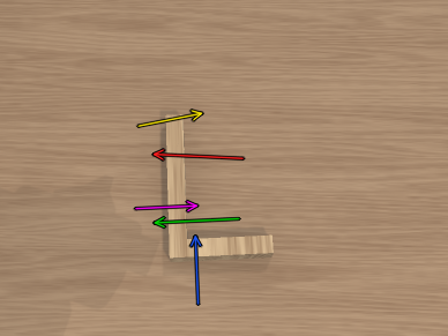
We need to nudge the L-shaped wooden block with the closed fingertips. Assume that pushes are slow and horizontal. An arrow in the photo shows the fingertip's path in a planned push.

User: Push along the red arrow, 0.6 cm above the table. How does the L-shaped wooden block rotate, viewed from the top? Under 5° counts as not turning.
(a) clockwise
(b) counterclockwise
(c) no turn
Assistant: b
